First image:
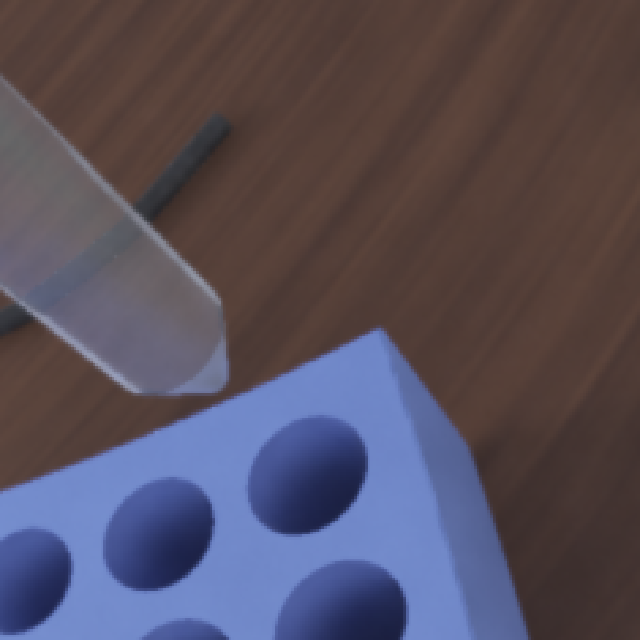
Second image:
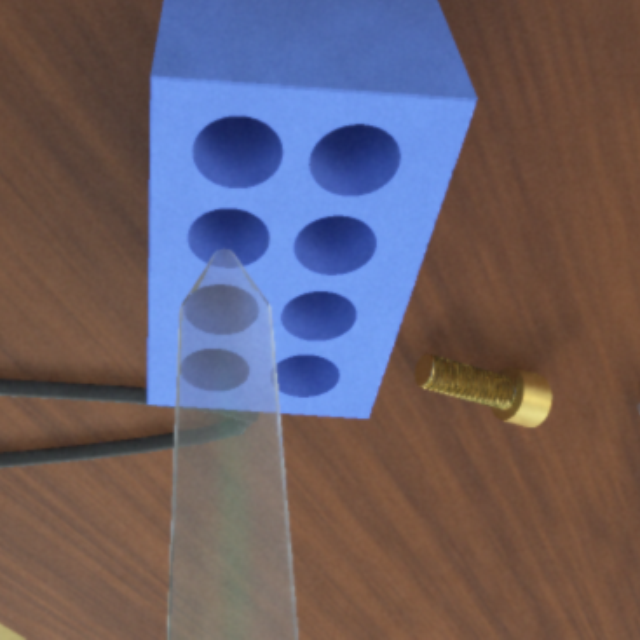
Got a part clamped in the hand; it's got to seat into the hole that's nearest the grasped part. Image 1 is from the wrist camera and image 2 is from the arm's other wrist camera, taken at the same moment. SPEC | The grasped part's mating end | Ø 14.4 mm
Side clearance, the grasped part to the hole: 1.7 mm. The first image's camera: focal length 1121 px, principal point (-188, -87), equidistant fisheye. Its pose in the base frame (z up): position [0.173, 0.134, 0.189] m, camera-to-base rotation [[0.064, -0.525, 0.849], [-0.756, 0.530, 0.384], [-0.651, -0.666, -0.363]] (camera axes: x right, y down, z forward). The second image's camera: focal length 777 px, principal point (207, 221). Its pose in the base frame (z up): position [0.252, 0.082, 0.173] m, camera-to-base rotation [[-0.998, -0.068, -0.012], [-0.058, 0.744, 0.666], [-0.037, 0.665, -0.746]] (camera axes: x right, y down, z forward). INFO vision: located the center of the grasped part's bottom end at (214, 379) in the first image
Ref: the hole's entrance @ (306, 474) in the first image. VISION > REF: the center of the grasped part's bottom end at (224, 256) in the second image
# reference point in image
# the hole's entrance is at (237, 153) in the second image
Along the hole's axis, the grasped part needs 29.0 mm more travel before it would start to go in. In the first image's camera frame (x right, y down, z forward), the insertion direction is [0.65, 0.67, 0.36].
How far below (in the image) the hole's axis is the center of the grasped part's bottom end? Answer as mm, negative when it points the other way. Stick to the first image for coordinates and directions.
-0.9
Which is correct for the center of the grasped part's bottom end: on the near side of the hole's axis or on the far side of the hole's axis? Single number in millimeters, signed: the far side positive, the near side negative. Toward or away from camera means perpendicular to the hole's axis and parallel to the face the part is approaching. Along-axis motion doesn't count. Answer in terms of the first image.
1.9
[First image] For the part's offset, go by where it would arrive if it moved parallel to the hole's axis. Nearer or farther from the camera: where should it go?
nearer
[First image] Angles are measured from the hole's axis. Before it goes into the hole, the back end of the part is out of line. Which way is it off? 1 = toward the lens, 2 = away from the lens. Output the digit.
1
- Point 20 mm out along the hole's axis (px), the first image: (248, 421)
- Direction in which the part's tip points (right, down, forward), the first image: [0.65, 0.65, 0.39]
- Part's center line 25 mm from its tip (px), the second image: (226, 378)
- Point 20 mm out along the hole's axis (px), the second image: (236, 221)
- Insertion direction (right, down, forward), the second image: [0.04, -0.67, 0.75]
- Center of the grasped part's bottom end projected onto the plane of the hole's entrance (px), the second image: (227, 153)
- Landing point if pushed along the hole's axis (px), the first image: (302, 462)
